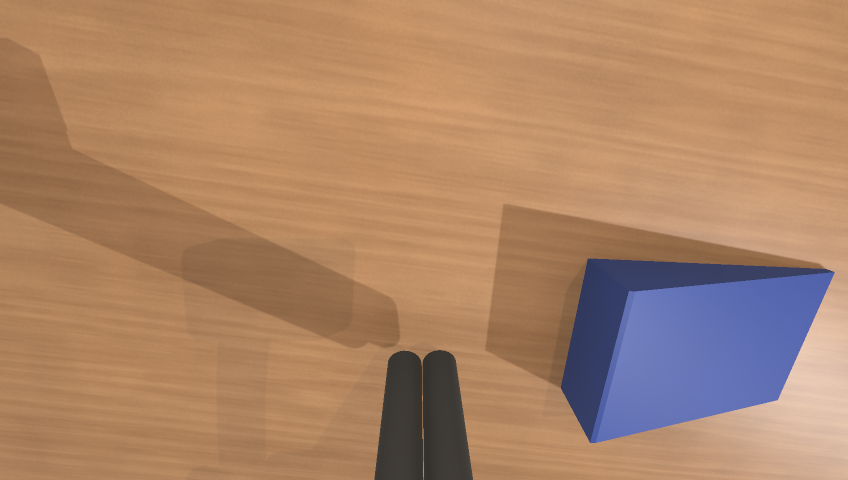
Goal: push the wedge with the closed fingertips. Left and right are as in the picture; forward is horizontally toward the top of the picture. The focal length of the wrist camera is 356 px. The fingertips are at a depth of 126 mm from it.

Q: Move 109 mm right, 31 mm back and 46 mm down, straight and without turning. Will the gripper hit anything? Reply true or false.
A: true

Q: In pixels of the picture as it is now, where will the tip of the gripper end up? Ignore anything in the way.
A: (635, 363)

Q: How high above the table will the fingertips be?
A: -30 mm
